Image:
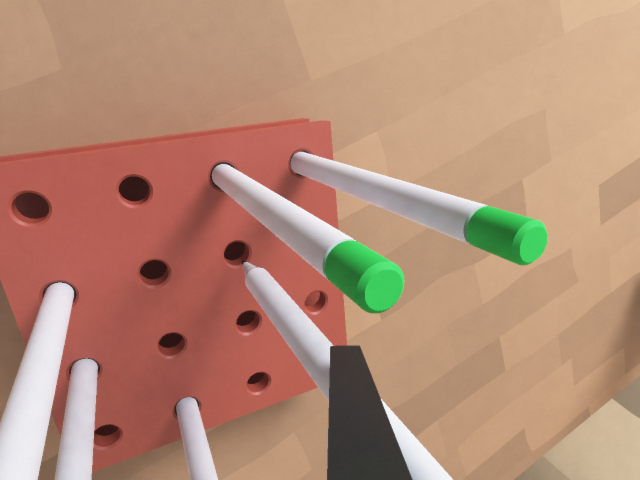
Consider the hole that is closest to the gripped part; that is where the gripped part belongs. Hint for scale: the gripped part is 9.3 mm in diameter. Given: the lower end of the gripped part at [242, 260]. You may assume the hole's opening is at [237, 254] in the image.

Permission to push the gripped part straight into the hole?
Yes. It's lined up and straight, so push it straight in.
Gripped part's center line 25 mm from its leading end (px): [260, 283]
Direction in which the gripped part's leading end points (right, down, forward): [-0.42, -0.28, 0.86]
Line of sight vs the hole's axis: 24°
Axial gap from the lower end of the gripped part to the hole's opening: 9 mm
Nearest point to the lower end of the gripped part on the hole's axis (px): [242, 260]
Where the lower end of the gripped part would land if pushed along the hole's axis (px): [237, 254]
